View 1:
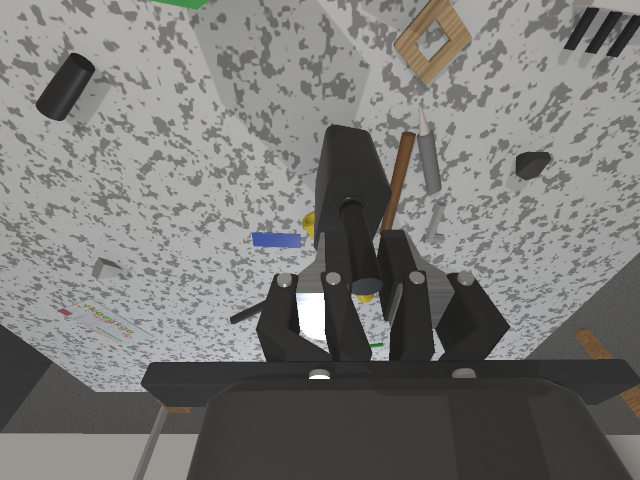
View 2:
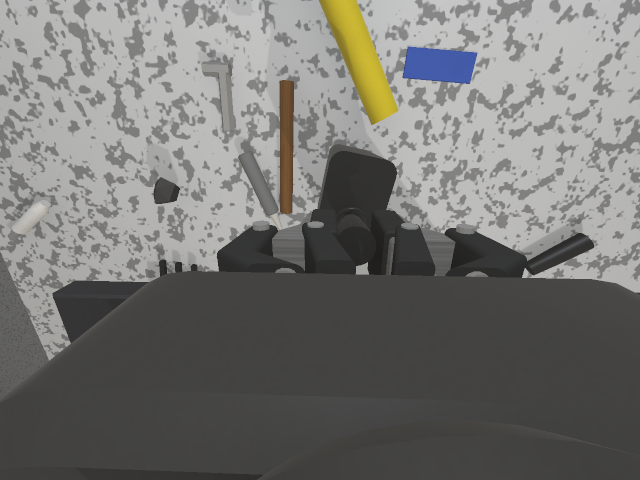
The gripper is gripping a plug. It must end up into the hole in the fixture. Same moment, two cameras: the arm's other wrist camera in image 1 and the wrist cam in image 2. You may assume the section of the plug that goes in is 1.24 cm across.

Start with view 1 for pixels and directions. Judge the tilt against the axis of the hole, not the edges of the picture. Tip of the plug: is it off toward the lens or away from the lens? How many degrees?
Toward the lens, 10°
